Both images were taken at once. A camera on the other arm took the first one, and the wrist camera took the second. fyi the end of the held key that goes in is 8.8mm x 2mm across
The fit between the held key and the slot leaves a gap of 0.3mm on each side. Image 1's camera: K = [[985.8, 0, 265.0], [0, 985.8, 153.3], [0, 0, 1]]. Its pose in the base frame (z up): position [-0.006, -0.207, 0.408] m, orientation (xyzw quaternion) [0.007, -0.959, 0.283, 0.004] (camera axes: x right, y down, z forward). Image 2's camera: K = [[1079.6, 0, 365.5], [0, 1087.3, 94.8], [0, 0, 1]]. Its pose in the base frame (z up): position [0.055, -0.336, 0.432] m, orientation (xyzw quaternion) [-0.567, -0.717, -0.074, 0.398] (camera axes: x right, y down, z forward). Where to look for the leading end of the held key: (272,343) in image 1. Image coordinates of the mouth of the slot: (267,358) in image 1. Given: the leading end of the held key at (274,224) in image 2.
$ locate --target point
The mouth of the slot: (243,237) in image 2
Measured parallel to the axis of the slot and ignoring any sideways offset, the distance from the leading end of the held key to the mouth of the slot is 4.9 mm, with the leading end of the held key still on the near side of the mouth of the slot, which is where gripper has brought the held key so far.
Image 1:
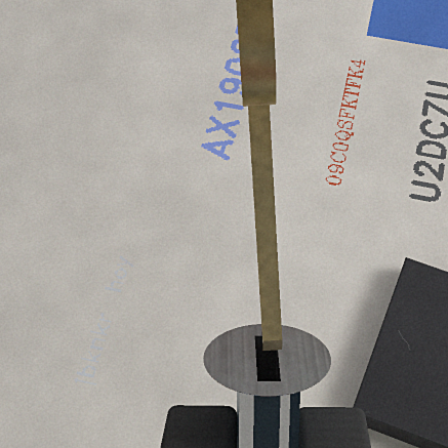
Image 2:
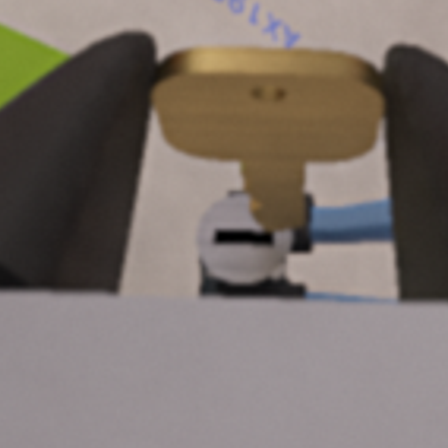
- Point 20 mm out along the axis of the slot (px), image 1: (270,199)
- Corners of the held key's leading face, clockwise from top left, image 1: (262,338), (280,337), (282,349), (263,350)
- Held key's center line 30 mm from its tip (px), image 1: (256,78)
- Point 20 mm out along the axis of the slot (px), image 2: (243,183)
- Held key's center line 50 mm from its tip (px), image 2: (268,80)
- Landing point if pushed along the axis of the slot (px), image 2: (274,236)
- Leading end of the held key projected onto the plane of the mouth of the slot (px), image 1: (271,381)
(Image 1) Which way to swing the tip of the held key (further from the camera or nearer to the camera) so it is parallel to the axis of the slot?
Further
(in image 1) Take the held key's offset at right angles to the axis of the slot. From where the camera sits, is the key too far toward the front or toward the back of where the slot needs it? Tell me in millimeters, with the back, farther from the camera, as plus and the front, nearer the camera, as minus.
-4.6 mm
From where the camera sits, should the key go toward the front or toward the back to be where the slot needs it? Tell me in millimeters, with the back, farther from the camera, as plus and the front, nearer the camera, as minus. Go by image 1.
+4.6 mm
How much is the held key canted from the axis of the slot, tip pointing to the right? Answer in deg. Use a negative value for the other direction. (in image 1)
4
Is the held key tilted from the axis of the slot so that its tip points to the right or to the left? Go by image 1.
Right
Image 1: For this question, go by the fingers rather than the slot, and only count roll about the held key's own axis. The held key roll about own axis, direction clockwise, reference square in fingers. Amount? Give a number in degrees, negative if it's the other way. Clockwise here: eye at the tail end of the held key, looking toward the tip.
0
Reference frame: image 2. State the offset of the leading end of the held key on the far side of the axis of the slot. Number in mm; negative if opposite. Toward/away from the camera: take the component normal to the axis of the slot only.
0.2
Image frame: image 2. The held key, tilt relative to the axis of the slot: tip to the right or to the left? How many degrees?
Right, 2 degrees
